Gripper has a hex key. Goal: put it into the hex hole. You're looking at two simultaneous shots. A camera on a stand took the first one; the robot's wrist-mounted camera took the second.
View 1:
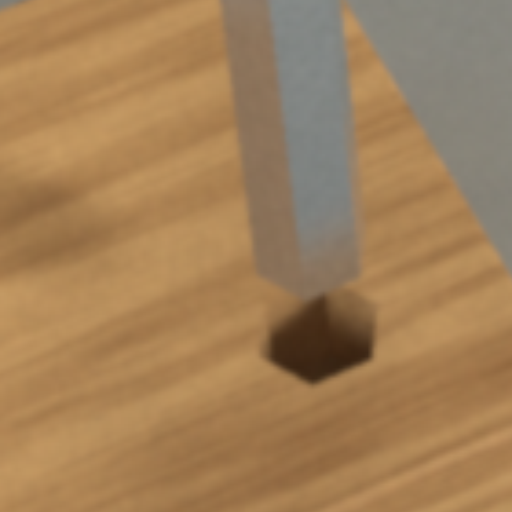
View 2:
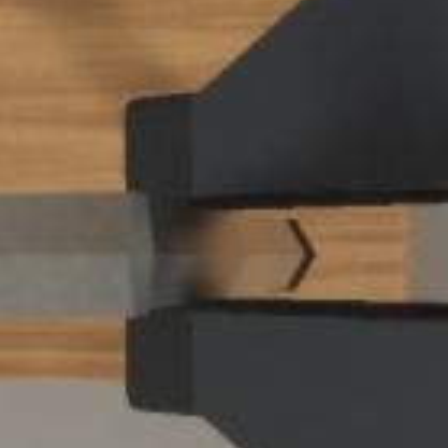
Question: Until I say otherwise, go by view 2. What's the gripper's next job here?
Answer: It's lined up and straight, so push it straight in.
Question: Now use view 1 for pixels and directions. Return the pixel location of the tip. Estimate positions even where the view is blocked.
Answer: (311, 255)
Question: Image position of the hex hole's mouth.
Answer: (318, 330)
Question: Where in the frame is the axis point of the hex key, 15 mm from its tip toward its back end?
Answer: (294, 111)
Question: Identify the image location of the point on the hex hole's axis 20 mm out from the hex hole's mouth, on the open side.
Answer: (295, 141)
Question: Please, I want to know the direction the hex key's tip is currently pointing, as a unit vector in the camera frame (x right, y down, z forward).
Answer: [0.07, 0.68, 0.73]
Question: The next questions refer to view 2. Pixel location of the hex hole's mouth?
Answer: (274, 254)
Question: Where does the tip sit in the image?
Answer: (266, 254)
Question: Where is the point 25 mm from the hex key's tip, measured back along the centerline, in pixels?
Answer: (229, 254)
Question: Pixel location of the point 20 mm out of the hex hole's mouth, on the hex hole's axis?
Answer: (248, 254)
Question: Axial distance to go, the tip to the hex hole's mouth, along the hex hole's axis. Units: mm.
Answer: 7.9 mm
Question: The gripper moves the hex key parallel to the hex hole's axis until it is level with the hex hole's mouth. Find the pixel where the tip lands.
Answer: (276, 254)
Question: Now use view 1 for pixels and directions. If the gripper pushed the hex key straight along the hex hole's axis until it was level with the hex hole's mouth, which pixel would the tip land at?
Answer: (320, 328)
